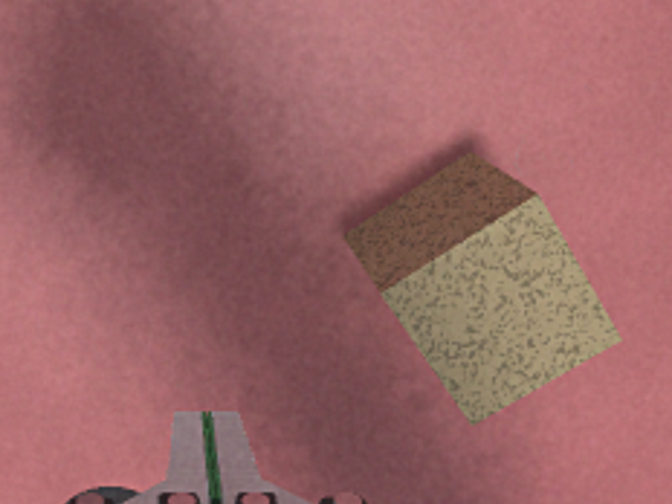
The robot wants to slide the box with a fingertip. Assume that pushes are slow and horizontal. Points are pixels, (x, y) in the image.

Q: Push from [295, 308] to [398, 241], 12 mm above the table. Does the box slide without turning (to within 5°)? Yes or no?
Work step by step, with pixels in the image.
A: In the image, it goes mostly right.
The center of mass is at [471, 283]. Projected to the push's height, it's at [456, 267].
The push's line passes above the center of mass.
Pushing right, above the center of mass, turns it clockwise.
Answer: No
